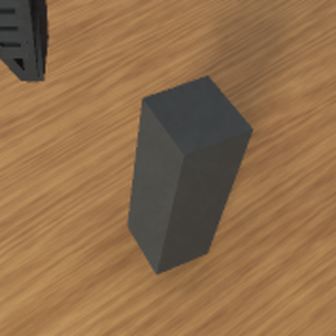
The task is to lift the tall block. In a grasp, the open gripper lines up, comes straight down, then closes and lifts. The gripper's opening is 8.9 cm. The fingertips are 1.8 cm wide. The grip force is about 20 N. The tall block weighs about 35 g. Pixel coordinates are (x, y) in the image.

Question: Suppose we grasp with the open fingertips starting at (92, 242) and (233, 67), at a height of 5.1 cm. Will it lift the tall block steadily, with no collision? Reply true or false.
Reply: true
